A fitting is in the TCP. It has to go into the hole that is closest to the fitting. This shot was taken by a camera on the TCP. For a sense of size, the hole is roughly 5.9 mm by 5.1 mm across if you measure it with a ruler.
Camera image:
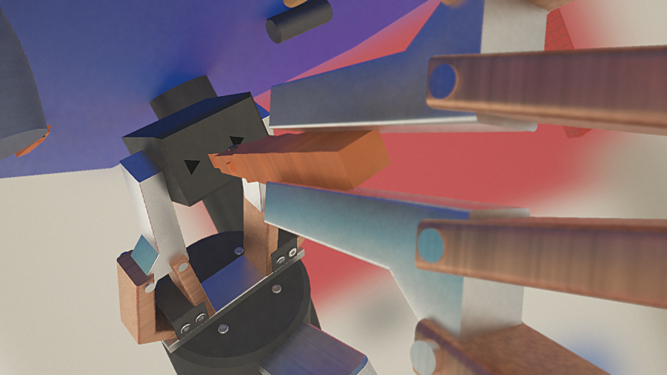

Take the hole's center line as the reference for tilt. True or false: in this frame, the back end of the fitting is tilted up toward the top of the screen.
True

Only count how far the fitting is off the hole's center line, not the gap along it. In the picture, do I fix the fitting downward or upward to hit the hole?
Fix it downward in the picture.

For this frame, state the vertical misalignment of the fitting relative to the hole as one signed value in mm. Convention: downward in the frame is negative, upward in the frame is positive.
+2.7 mm

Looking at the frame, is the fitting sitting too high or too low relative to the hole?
Too high

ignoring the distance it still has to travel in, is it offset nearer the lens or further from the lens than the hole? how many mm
nearer the lens, 1.5 mm

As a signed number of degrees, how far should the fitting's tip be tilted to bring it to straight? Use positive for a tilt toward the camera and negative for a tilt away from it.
+2°
